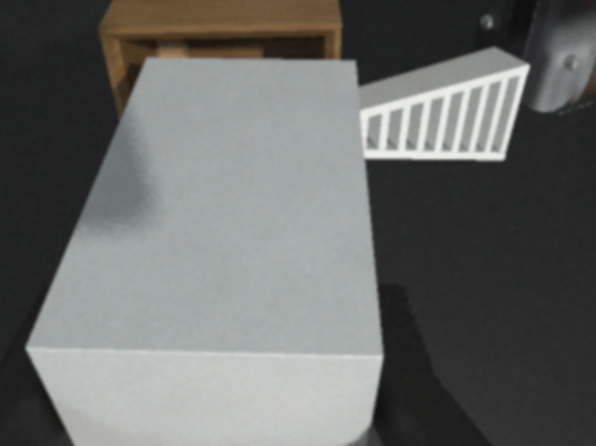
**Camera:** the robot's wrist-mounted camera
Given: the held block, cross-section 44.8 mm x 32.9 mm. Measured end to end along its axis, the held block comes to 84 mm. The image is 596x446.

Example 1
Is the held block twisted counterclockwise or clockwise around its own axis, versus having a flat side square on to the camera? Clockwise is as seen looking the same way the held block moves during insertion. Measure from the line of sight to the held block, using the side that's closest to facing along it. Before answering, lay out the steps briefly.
Across its tip, its midline runs from (159, 128) to (349, 131)
Square to the camera, that would run from (158, 113) to (347, 145)
So it's rolled about 9° counterclockwise
=> Counterclockwise
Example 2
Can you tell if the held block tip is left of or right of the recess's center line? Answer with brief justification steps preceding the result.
Tip at (254, 130), recess at (228, 116)
Gap along the axis ≈ 7.3 mm
Pushed straight in, it lands at (255, 115)
Its miss has a component of 26.9 px right
Scale that way ≈ 4.14 px/mm
Offset = 26.9 / 4.14 = 6.5 mm
=> Right
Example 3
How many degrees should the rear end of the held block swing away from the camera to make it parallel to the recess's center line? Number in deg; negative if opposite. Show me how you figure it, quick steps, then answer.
If it were straight, the held block would be seen about 28° from end-on
It's seen about 29° from end-on
Its rear end leans 29 - 28 = 1° away from the camera, so its tip points towards the camera
=> -1
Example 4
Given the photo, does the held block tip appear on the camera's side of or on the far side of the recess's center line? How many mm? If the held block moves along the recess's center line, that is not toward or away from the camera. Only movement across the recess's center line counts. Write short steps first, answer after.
Tip at (254, 130), recess at (228, 116)
Gap along the axis ≈ 7.3 mm
Pushed straight in, it lands at (255, 115)
Its miss has a component of 4.9 px towards the camera
Scale that way ≈ 3.92 px/mm
Offset = 4.9 / 3.92 = 1.3 mm
=> Camera's side, 1.3 mm
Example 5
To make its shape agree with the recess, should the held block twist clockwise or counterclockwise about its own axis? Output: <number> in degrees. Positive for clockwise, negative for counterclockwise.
-1
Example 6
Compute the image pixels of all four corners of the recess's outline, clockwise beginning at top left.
(116, 43), (325, 39), (321, 177), (146, 180)
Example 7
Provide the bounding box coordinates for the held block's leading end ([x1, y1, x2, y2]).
[147, 57, 355, 191]
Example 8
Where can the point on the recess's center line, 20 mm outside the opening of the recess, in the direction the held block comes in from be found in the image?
(222, 159)
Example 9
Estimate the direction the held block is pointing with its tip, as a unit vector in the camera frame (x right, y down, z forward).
[0.03, -0.76, 0.65]
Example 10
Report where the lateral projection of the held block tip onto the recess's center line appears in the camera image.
(226, 130)
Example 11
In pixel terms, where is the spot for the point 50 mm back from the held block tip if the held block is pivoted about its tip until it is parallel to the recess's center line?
(243, 267)
